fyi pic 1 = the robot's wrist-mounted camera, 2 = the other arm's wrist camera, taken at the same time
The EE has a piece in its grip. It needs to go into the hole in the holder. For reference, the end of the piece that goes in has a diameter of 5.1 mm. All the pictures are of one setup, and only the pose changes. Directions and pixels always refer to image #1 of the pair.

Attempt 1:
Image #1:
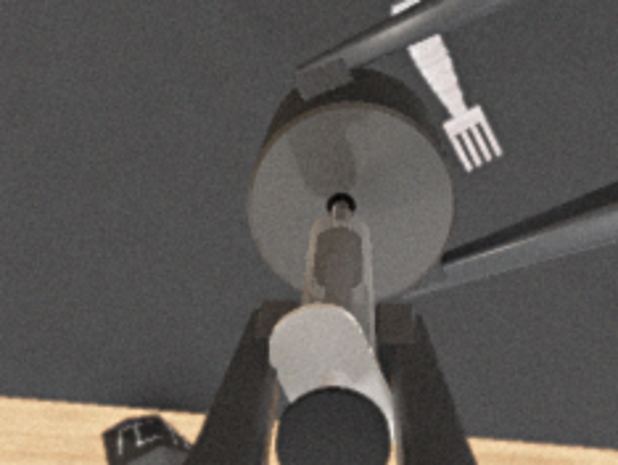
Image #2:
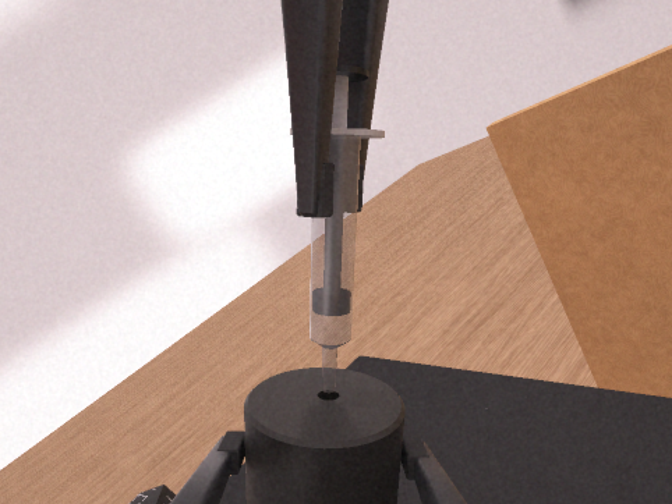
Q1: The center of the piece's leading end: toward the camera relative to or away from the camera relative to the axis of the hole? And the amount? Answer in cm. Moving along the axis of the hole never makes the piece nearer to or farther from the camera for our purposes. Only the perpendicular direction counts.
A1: 0.0 cm
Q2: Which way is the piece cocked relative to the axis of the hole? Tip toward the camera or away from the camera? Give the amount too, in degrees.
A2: 0°
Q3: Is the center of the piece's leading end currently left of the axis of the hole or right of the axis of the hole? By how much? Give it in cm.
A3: 0.0 cm
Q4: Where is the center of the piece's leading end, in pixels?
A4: (341, 209)

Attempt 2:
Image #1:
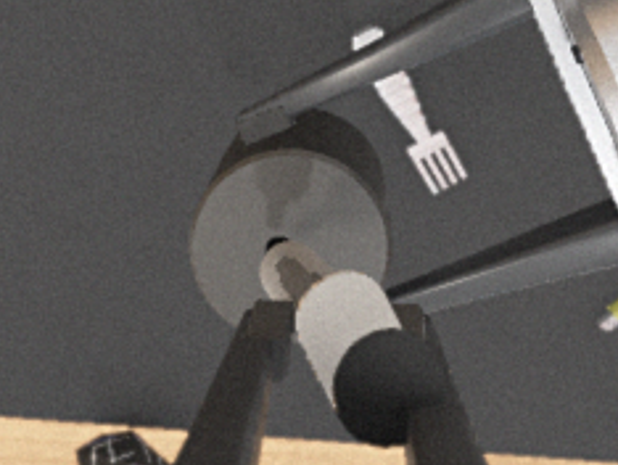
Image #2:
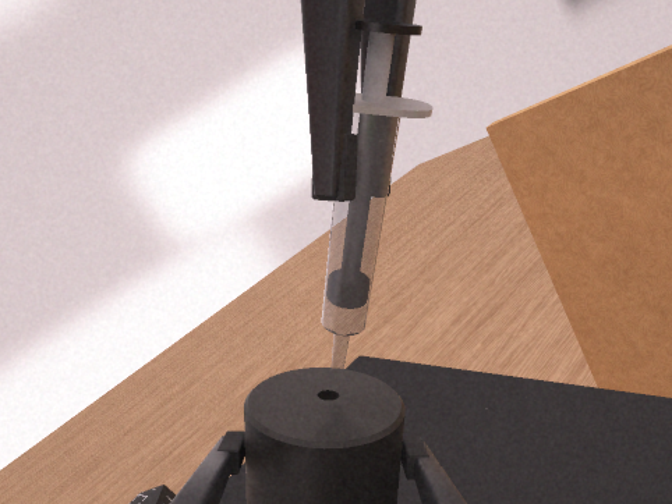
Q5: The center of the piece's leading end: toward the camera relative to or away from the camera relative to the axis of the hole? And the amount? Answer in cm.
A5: Toward, 0.3 cm
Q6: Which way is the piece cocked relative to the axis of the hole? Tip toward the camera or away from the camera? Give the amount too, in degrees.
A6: Away, 14°
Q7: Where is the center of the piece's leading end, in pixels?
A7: (275, 254)

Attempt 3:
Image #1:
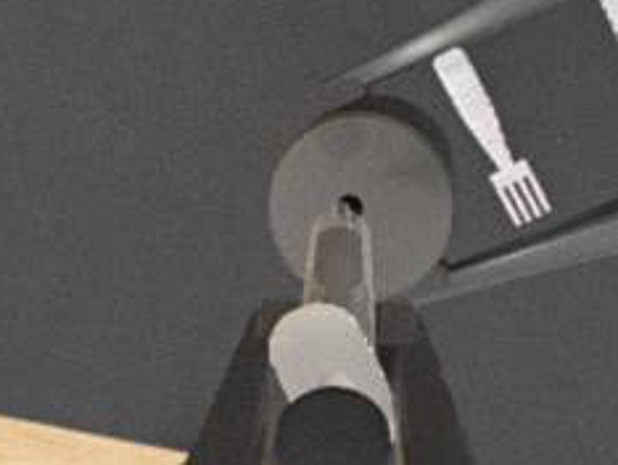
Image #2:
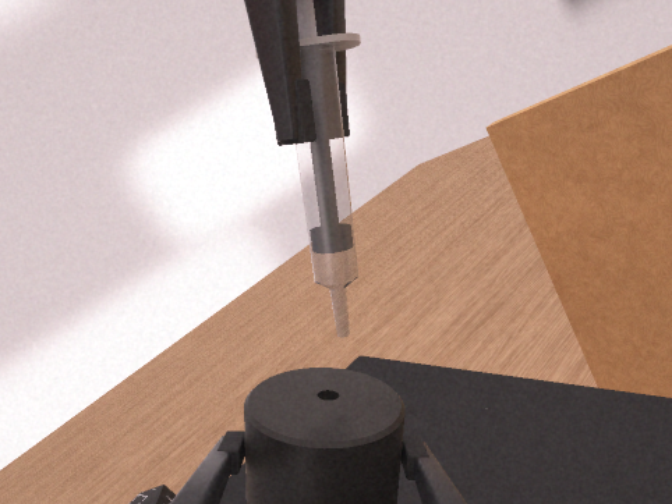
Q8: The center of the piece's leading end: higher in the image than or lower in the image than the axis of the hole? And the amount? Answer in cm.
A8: Higher, 0.5 cm
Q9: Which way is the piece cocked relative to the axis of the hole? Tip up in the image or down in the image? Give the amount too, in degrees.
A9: Up, 7°
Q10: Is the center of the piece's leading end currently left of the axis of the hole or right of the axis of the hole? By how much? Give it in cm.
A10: Right, 0.1 cm
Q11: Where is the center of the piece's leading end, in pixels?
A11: (341, 209)

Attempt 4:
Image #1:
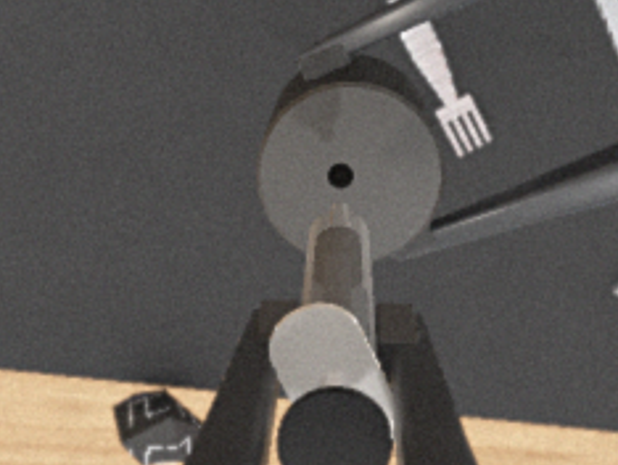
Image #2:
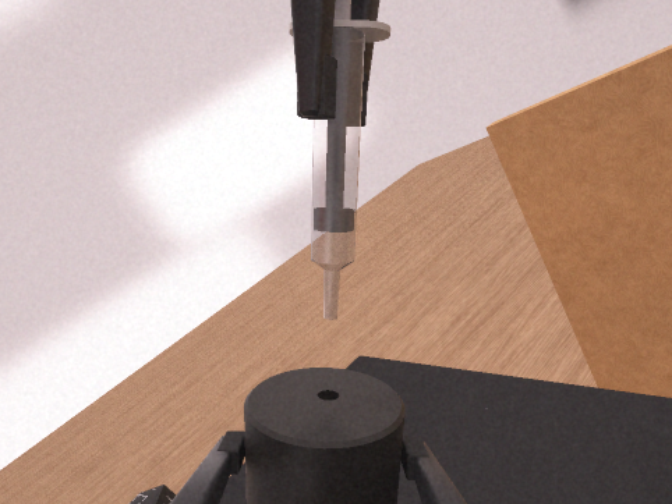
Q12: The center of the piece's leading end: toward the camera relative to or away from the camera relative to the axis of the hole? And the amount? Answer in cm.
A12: 0.0 cm
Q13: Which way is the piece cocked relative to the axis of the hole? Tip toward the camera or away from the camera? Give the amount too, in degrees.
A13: 0°
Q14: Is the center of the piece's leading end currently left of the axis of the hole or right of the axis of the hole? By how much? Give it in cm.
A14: 0.0 cm
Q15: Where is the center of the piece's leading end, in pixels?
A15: (339, 209)

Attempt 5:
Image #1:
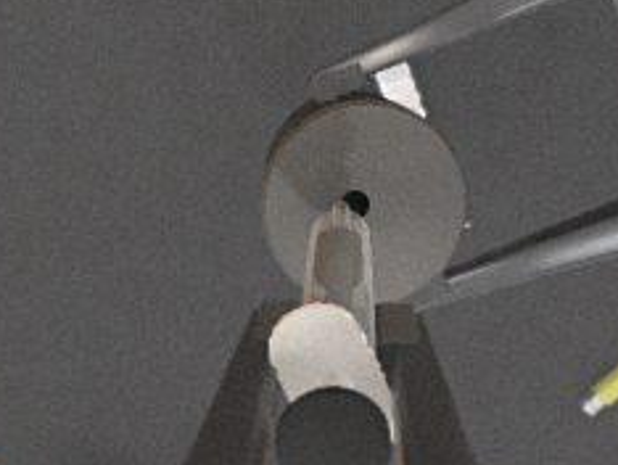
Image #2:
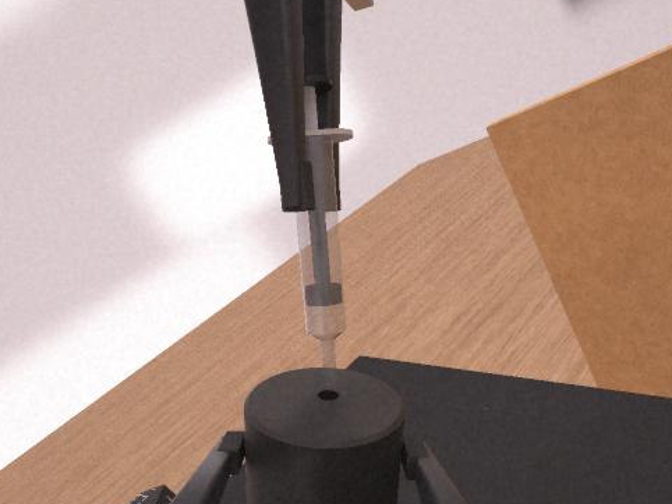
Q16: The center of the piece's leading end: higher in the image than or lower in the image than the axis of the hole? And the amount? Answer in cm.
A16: Lower, 0.1 cm
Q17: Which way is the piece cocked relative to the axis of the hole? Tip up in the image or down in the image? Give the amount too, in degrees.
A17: Up, 9°
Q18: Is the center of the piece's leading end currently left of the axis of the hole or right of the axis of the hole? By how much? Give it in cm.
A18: Left, 0.4 cm
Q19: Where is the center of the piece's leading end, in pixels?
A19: (341, 209)
